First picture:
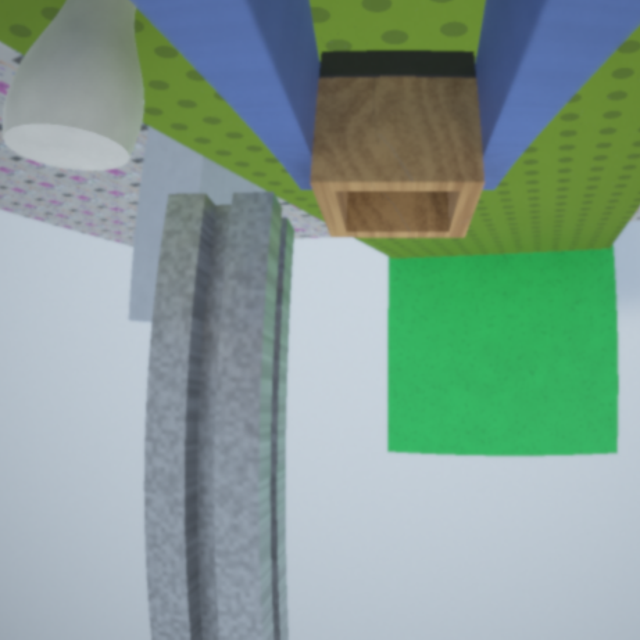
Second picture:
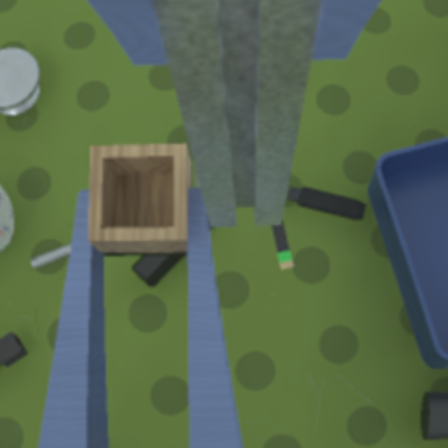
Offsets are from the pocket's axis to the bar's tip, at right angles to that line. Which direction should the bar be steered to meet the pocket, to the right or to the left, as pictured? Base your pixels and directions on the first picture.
It should be steered to the right.

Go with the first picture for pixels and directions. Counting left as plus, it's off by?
31 mm
